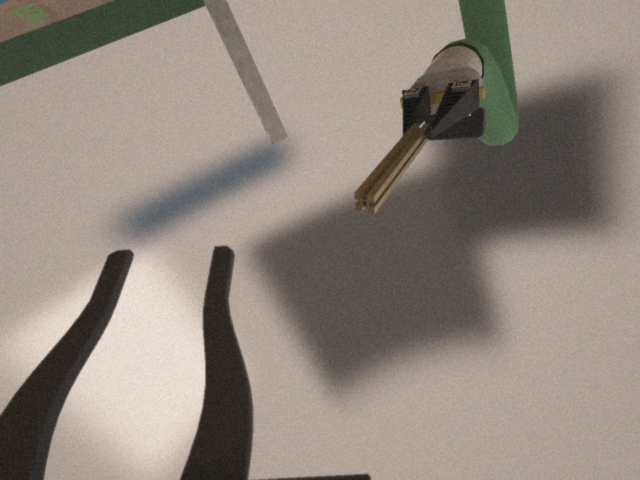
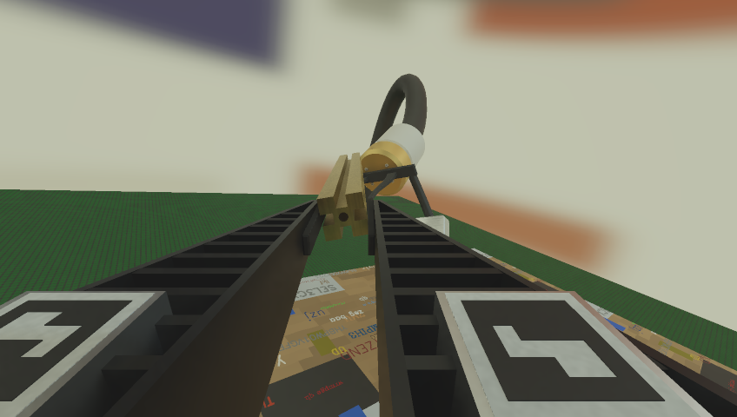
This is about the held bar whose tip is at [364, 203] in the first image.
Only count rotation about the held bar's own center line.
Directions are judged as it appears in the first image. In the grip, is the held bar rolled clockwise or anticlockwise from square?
clockwise

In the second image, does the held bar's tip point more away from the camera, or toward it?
away
